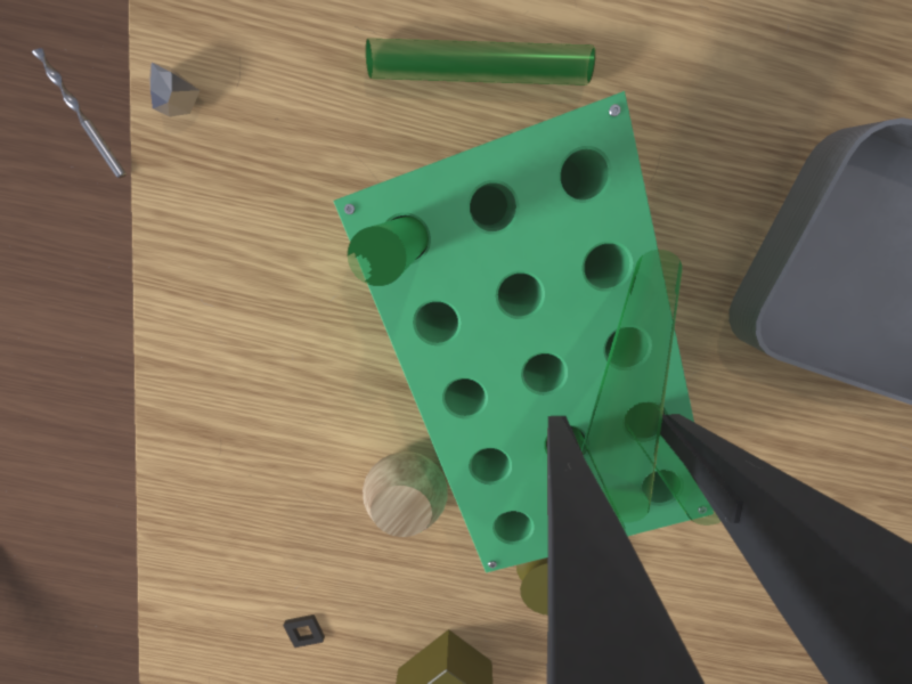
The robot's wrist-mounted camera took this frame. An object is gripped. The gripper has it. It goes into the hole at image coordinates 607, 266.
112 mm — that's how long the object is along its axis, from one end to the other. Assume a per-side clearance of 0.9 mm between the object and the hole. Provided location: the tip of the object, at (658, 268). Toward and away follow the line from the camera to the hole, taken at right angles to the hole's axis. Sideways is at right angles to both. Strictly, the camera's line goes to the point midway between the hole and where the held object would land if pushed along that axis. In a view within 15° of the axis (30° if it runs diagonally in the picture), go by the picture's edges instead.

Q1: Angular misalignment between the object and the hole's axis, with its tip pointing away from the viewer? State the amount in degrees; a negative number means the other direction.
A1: 15

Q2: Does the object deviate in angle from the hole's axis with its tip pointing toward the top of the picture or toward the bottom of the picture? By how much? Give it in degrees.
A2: up, 28 deg

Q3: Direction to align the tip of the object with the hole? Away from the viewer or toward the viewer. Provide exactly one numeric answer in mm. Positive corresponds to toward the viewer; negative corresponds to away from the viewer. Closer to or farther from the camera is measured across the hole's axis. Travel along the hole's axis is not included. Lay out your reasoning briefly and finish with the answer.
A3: Tip at (658, 268), hole at (607, 266)
Gap along the axis ≈ 11.8 mm
Pushed straight in, it lands at (647, 264)
Its miss has a component of 34.7 px away from the viewer
Scale that way ≈ 2.27 px/mm
Offset = 34.7 / 2.27 = 15.3 mm
Final answer: 15.3
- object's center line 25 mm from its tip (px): (651, 300)
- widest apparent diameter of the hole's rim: 48 px
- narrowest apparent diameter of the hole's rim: 43 px
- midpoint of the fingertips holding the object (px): (611, 422)
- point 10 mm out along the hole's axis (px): (614, 270)
